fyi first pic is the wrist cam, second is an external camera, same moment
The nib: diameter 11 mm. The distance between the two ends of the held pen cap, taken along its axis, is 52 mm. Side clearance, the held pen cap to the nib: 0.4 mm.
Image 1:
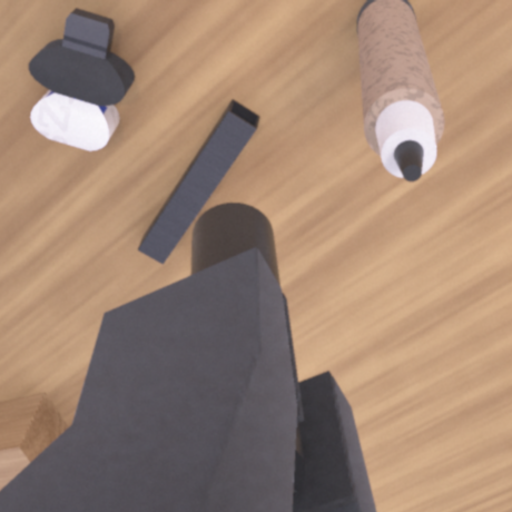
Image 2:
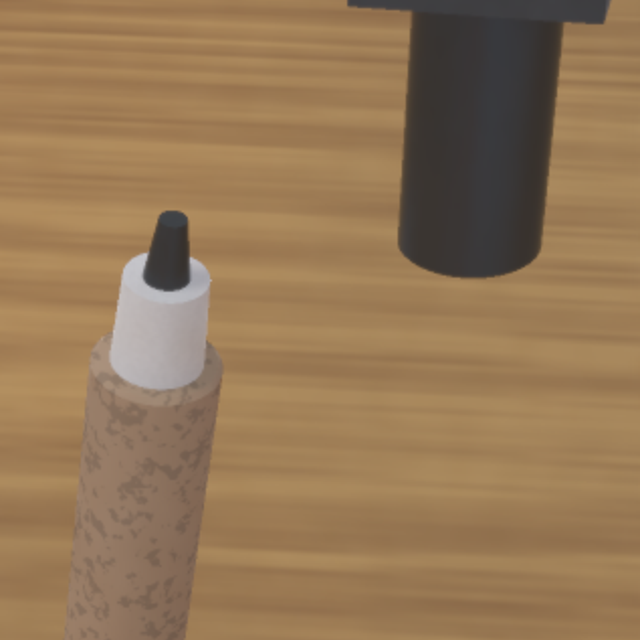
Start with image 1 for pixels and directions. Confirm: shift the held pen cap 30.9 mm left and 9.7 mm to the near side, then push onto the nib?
Not yet. That move goes the wrong way. Swing the held pen cap's tail end 8.3 degrees left, pivoting on its leading end. Move the held pen cap 30.9 mm right and 9.7 mm to the near side. Then push it straight on.
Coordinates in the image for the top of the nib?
(412, 173)
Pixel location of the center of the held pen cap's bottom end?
(232, 236)
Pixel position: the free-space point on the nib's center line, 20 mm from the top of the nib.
(422, 233)
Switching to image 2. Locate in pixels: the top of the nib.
(173, 218)
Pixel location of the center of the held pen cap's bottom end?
(468, 245)
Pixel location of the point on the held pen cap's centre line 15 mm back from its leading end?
(479, 113)
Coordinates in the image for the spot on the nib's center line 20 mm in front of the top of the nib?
(191, 62)
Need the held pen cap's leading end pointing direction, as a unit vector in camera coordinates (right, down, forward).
[0.09, 0.81, 0.58]
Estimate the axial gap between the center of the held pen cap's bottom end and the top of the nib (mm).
7.6
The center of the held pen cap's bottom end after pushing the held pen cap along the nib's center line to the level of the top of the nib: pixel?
(455, 303)
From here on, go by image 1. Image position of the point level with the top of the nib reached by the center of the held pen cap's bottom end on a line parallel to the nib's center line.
(237, 215)
